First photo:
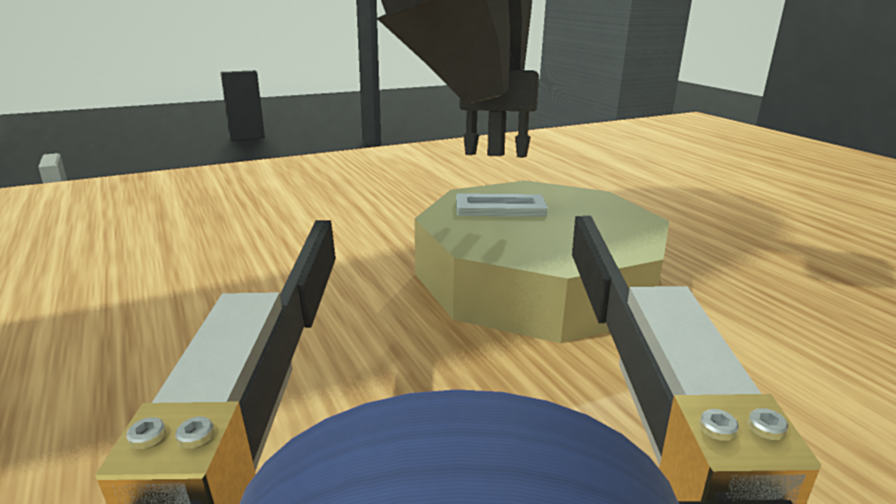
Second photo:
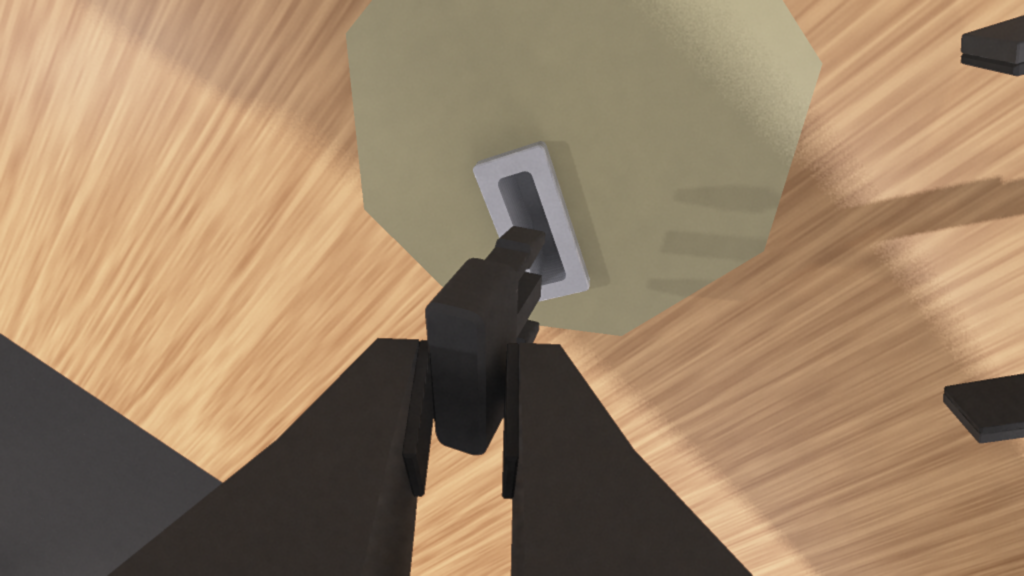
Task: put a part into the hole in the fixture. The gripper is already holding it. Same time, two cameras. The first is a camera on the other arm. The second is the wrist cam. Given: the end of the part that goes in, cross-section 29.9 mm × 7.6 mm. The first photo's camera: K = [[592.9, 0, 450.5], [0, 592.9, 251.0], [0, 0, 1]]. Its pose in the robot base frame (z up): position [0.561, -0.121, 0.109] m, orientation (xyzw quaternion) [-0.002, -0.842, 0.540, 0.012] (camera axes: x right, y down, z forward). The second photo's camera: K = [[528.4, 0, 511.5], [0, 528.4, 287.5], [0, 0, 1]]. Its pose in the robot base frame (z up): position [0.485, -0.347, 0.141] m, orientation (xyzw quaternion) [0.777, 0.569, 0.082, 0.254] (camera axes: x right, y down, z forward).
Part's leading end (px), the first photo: [495, 156]
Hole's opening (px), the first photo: [500, 200]
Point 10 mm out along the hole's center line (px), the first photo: [502, 179]
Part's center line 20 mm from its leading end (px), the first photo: [497, 110]
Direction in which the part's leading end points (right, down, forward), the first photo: [-0.02, 0.97, 0.22]
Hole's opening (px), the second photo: [533, 231]
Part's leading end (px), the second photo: [526, 281]
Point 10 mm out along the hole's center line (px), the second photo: [527, 247]
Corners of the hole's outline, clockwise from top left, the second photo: [495, 179], [530, 169], [568, 279], [536, 286]
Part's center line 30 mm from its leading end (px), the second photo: [471, 365]
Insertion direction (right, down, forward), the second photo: [0.16, -0.49, 0.86]
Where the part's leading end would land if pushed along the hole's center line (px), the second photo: [537, 243]
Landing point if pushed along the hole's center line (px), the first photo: [493, 200]

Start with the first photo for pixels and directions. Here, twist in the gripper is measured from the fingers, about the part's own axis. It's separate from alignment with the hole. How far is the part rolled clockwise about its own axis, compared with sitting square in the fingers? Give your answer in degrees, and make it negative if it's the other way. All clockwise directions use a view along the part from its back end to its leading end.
-1.4

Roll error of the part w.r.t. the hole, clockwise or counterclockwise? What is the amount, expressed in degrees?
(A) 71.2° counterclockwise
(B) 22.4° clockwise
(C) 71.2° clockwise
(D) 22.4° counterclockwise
B

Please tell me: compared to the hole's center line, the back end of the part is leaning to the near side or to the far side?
Far side

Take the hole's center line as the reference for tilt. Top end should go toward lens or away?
toward

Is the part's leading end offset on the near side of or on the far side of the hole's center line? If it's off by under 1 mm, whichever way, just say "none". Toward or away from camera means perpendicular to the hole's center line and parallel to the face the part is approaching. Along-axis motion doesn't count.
none

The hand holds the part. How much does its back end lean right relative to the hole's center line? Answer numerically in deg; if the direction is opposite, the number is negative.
-0.7

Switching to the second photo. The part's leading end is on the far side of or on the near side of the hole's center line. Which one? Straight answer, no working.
Far side

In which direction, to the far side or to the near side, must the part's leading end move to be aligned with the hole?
Near side

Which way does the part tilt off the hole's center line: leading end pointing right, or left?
Right

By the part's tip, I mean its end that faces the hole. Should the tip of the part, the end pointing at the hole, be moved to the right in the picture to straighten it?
No
